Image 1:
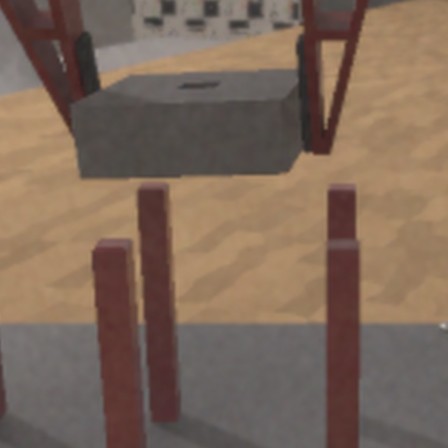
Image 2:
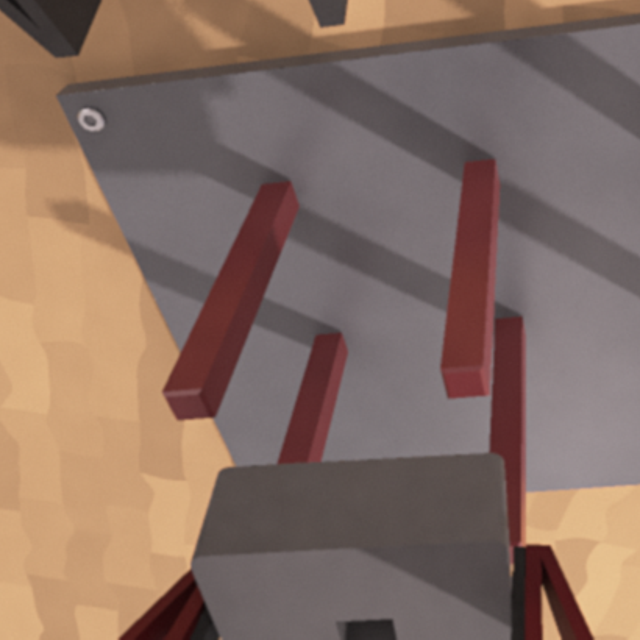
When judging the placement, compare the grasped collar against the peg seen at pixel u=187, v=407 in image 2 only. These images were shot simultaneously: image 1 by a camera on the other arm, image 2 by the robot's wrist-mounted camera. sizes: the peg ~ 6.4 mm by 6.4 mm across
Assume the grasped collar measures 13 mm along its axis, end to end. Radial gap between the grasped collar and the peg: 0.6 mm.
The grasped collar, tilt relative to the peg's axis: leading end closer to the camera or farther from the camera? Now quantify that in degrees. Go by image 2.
1.4° farther
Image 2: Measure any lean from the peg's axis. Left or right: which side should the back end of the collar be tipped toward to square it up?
Left
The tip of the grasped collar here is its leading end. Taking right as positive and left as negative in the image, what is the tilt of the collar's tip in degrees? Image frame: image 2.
-2.8°
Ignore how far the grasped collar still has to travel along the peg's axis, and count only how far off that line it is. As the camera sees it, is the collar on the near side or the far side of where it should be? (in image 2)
the far side
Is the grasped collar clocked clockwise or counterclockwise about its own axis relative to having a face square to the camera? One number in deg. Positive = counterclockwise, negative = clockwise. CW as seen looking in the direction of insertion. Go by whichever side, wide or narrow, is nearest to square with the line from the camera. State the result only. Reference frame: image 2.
10.8
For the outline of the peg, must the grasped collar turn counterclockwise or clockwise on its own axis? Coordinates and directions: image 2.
Counterclockwise
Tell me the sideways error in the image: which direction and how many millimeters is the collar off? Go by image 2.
Right, 33 mm
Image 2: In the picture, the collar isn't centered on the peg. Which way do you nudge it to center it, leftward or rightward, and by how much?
Leftward, 33 mm
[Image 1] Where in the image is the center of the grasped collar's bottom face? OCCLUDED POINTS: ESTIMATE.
(205, 153)
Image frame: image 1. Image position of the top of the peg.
(343, 243)
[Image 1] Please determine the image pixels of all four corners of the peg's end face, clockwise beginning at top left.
(329, 239), (357, 239), (357, 247), (328, 247)
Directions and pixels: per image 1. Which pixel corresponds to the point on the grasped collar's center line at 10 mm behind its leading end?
(200, 103)
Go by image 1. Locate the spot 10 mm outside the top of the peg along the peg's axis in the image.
(343, 190)
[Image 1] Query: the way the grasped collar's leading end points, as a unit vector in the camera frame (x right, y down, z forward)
[0.05, 0.95, 0.32]
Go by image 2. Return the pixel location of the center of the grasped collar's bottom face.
(377, 545)
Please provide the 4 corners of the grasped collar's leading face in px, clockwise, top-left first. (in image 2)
(214, 466), (503, 450), (513, 611), (271, 625)
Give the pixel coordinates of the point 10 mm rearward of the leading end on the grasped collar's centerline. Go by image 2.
(370, 610)
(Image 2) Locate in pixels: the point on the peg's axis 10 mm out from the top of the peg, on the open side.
(163, 462)
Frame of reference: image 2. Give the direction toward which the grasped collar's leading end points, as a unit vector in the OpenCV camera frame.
[-0.03, -0.55, 0.84]
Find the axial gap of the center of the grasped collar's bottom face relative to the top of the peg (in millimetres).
13
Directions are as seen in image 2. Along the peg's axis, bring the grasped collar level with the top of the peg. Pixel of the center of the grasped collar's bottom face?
(389, 473)
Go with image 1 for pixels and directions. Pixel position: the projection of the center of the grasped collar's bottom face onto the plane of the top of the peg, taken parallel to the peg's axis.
(208, 215)
